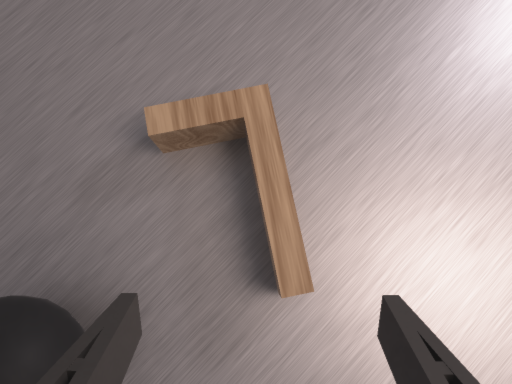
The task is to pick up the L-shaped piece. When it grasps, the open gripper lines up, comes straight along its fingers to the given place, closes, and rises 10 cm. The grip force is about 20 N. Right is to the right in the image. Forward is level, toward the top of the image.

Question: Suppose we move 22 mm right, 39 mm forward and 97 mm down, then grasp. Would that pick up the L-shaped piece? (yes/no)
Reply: yes

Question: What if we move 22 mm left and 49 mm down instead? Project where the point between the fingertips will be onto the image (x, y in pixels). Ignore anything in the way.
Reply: (201, 298)

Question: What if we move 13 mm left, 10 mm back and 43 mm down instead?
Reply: (222, 328)
